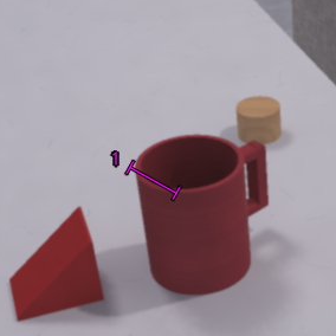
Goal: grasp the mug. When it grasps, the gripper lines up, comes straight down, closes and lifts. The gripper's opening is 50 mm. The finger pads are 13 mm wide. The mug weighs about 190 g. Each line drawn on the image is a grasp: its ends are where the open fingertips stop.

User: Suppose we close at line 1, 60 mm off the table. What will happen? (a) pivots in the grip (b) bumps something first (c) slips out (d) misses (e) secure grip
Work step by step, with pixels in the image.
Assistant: Open fingertips: (130, 167) and (176, 193)
Way in: clear.
The fingers overlap it by 25 mm from their tips.
Width at the pads: 6 mm
Once gripped, the pads press on it about 5° from head-on.
Weight: about 190 g
Center of mass: (202, 217), 36 mm horizontally from the middle of where it's gripped
The pads can hold that.
Answer: e
